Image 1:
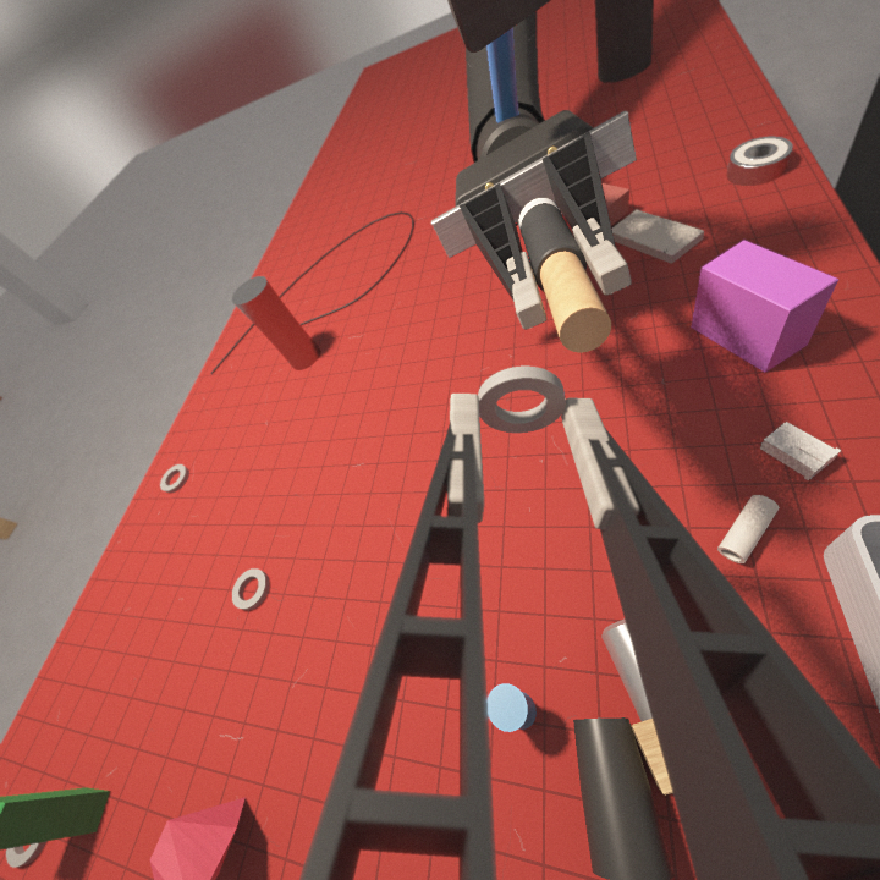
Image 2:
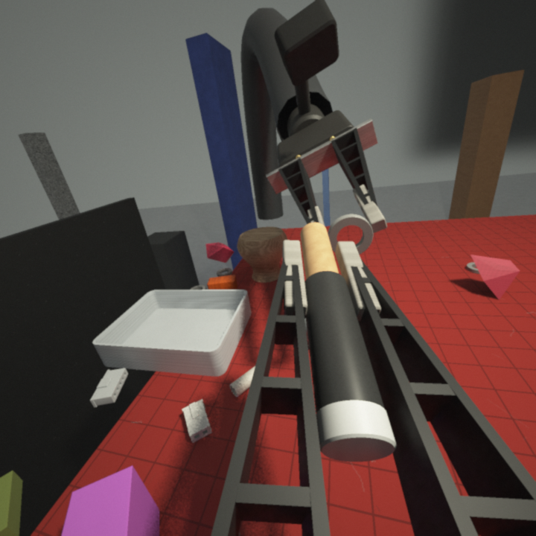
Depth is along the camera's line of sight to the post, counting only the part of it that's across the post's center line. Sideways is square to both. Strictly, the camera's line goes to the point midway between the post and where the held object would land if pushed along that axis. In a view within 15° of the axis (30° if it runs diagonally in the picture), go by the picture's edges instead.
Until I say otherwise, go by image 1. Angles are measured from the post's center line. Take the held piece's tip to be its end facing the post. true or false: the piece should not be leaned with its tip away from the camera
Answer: false
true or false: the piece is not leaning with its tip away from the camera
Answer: true
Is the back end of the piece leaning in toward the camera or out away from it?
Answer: away
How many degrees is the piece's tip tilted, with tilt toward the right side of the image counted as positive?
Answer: 4.2°
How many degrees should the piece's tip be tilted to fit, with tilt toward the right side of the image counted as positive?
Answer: -4.2°
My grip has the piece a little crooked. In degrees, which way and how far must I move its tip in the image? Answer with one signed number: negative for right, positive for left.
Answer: 4.2°
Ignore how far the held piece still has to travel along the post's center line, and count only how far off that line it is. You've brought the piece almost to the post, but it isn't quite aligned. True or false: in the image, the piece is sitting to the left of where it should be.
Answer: True
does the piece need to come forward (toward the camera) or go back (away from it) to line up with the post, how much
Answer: forward, 9 mm
